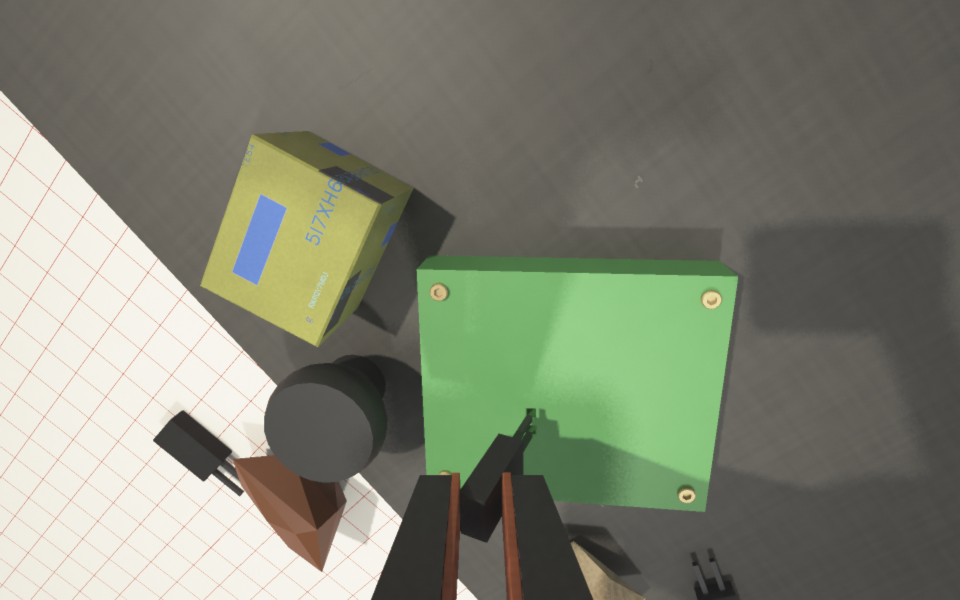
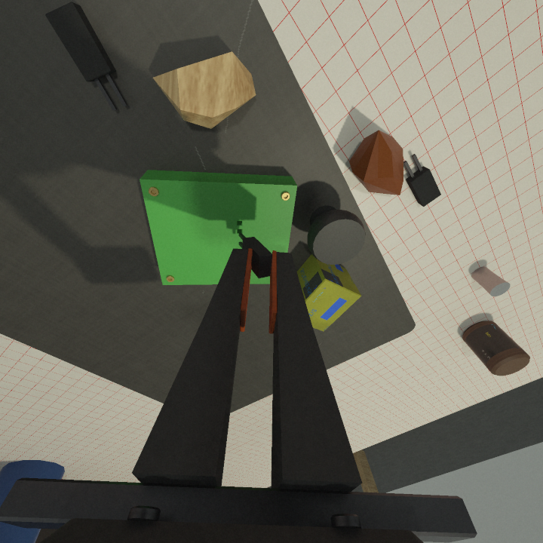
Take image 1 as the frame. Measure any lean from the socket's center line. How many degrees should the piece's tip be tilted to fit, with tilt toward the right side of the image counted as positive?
-18°

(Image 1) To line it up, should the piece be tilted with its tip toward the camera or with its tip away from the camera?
Tilt it 8° with its tip away from the camera.

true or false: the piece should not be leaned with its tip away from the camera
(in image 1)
false

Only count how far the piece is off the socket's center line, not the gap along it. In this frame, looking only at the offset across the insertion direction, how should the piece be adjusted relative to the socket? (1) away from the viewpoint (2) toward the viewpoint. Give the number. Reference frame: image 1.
1

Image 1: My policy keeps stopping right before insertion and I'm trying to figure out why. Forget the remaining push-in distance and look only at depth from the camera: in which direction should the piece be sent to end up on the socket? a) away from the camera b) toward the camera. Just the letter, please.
a

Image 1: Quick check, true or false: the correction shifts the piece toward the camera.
False
